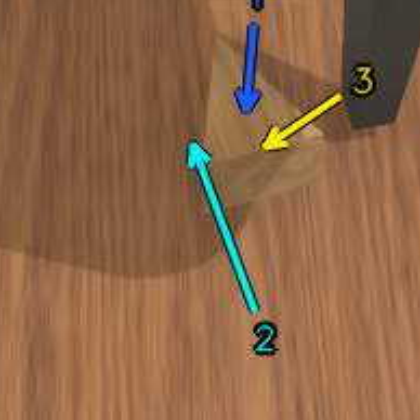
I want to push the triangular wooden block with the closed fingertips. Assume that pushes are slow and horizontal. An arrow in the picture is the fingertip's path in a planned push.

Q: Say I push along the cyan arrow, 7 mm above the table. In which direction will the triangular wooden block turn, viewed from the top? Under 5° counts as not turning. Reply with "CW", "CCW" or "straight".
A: CW
